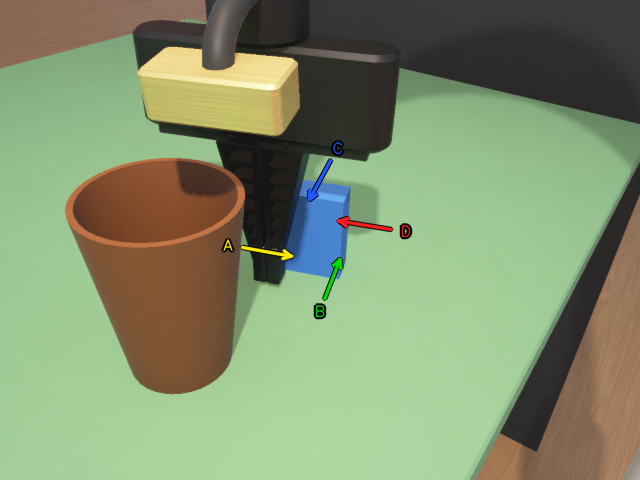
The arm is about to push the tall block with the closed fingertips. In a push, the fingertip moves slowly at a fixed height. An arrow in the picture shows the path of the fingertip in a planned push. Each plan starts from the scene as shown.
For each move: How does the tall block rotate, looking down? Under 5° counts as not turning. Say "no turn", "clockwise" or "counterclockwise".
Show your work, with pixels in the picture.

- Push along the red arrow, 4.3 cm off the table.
Center of mass: (310, 228)
Path: (391, 229) to (339, 220)
The line of the push goes through the center of mass.
That leaves almost no lever to turn it.
Answer: no turn

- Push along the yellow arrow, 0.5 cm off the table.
Center of mass: (310, 228)
Path: (242, 247) to (291, 256)
The line of the push goes through the center of mass.
That leaves almost no lever to turn it.
Answer: no turn
